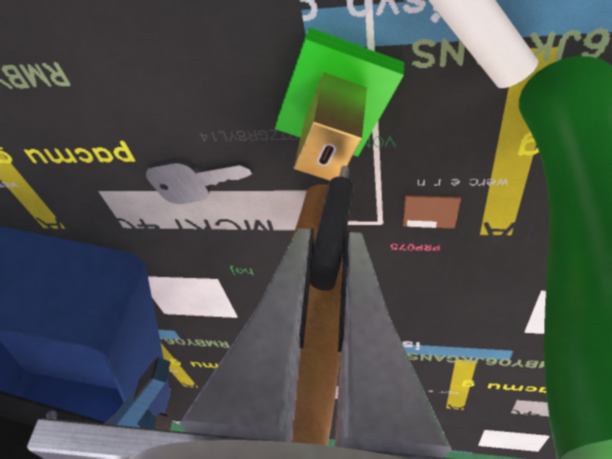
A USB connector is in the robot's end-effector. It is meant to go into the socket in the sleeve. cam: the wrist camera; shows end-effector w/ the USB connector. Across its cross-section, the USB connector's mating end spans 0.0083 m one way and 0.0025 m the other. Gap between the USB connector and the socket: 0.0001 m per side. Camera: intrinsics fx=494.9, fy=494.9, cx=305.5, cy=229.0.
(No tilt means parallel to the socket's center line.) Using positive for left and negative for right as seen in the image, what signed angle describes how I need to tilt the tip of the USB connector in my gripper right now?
3°
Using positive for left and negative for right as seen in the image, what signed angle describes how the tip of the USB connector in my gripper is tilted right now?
-3°
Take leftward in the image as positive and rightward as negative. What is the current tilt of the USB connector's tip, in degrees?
-3°
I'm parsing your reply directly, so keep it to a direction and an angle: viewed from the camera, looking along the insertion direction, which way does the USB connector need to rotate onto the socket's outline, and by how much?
clockwise 17°
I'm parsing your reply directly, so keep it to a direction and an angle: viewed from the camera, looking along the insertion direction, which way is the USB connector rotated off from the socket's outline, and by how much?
counterclockwise 17°
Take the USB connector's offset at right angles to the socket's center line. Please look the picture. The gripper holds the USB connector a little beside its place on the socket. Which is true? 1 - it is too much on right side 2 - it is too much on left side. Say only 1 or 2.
1
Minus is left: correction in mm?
-6.4 mm
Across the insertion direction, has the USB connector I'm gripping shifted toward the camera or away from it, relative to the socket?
It has shifted away from the camera.
